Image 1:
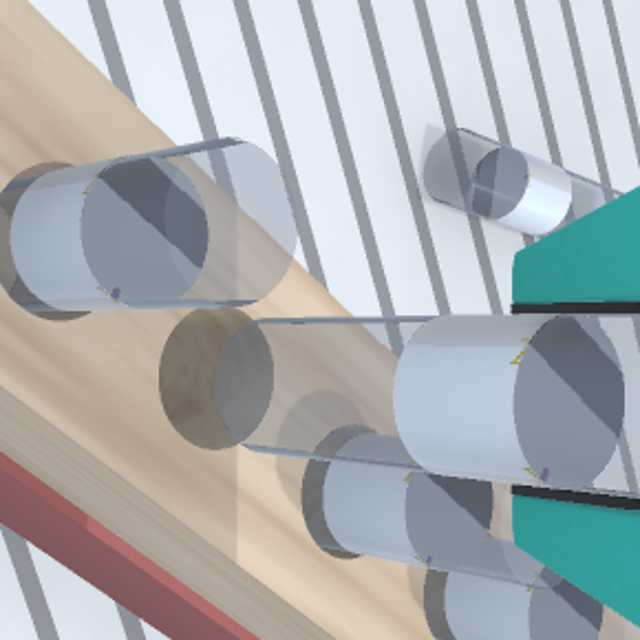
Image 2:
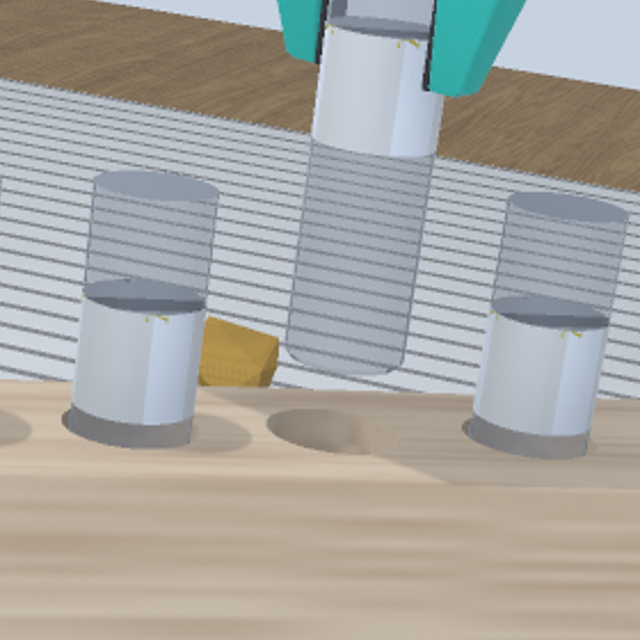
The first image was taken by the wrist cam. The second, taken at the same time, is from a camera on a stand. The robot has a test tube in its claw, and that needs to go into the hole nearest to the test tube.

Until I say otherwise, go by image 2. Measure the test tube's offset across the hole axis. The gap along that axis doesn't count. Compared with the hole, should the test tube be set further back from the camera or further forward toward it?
Further forward
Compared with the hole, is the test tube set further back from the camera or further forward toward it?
Further back
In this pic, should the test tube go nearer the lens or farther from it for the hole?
Nearer
